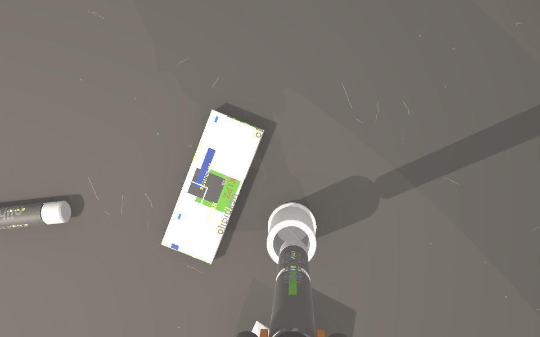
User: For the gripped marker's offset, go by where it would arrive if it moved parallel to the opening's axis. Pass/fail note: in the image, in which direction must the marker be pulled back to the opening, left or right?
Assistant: Left
